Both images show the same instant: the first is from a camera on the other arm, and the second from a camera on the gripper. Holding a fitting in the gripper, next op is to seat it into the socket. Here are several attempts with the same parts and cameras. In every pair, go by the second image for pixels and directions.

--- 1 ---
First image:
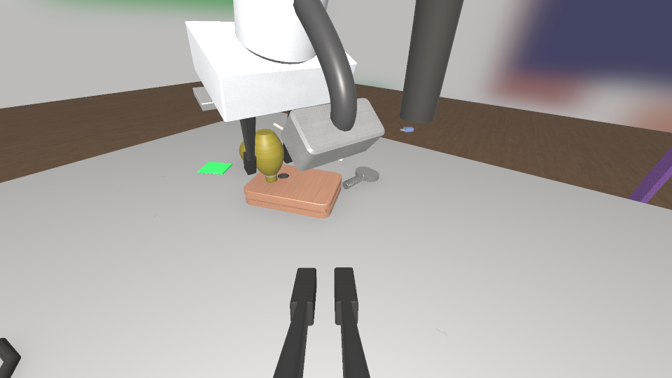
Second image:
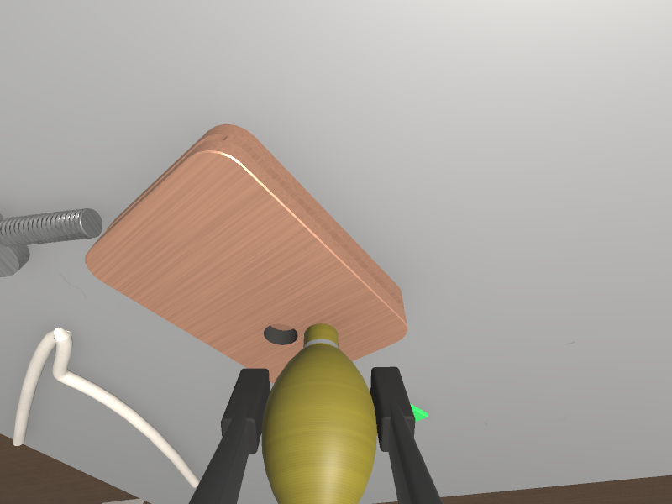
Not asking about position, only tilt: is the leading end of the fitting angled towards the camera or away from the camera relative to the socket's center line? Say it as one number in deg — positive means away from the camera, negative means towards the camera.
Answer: 0.2
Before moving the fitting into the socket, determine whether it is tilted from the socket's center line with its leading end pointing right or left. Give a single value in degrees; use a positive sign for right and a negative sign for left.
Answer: -1.8
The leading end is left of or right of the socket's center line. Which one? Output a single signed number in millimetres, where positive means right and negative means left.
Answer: 14.8

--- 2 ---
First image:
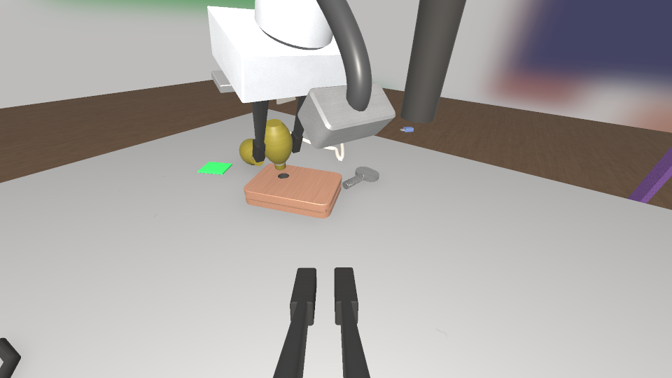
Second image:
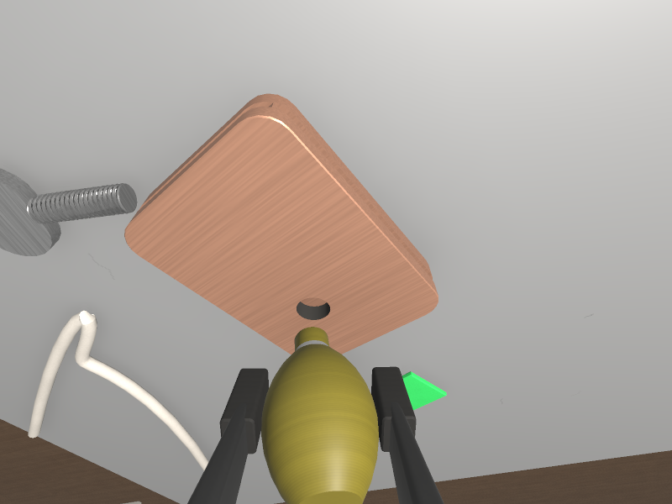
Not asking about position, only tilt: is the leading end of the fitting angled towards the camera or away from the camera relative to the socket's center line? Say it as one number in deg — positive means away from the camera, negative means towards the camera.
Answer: 7.9
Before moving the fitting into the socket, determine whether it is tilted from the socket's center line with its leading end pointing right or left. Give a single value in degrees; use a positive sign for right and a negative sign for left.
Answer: -6.2
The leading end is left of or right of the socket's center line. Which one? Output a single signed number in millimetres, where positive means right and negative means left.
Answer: -0.3

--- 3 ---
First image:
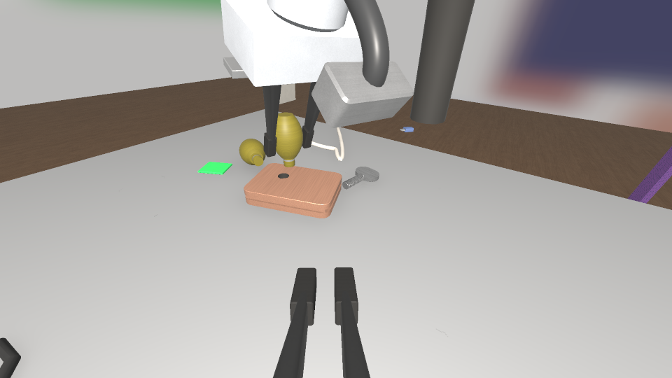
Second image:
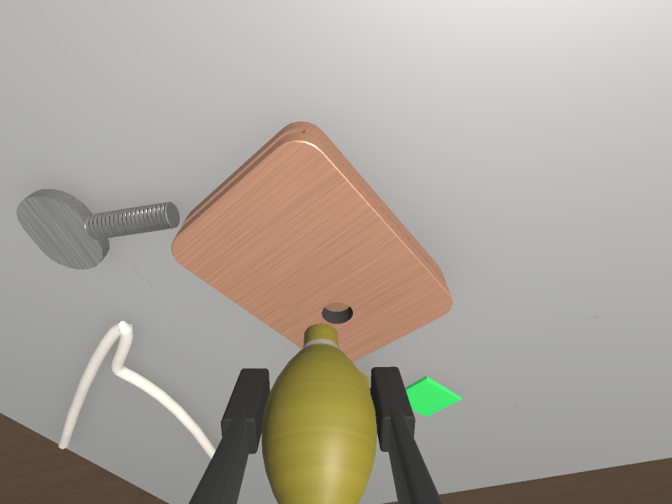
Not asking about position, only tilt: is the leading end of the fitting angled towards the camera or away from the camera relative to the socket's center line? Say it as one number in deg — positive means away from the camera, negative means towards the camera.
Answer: -2.7
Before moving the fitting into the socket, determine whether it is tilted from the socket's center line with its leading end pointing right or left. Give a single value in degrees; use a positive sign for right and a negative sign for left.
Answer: -0.1
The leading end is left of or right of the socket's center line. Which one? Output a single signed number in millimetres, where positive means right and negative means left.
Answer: -6.4

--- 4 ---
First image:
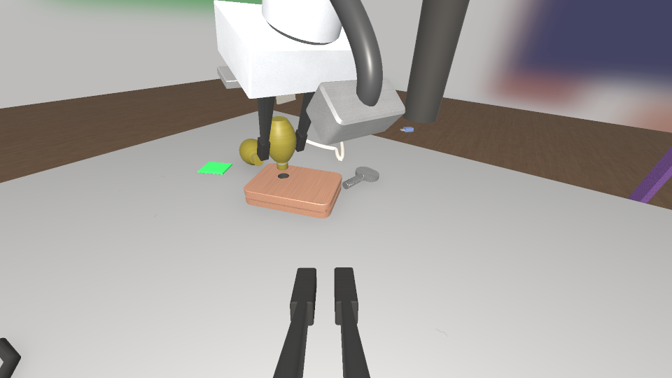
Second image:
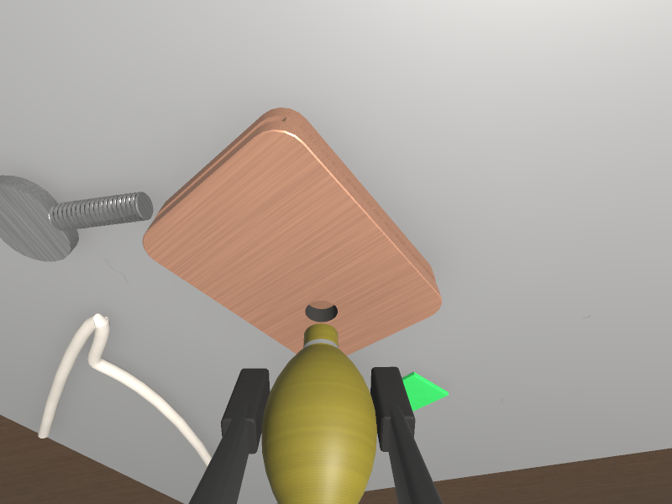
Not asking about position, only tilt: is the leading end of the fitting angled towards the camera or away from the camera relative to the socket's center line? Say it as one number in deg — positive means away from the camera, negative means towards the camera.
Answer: 0.0
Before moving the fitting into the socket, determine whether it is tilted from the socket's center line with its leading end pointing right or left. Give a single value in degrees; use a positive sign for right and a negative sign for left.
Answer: 0.0
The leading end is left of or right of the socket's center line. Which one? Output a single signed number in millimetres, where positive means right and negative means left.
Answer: 0.0
